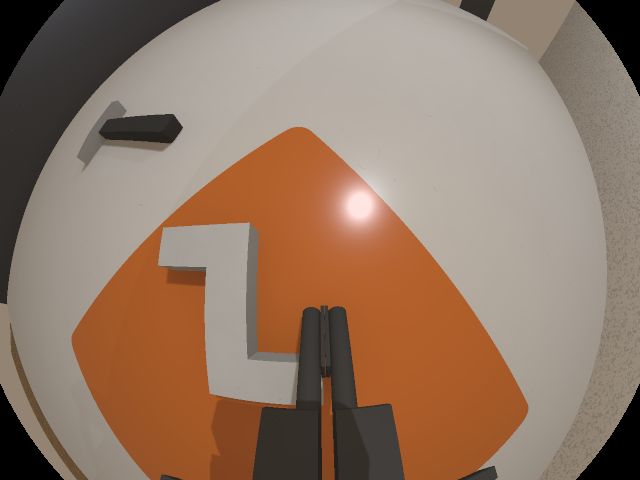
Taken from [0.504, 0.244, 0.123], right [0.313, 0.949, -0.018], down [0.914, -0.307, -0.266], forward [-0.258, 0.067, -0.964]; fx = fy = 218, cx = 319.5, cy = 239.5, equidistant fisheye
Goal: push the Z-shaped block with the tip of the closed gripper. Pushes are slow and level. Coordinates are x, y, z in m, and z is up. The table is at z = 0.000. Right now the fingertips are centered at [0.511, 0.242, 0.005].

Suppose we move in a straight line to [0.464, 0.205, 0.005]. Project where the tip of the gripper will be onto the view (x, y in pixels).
[238, 250]

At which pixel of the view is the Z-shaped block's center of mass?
[231, 311]

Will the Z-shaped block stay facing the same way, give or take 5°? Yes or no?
No
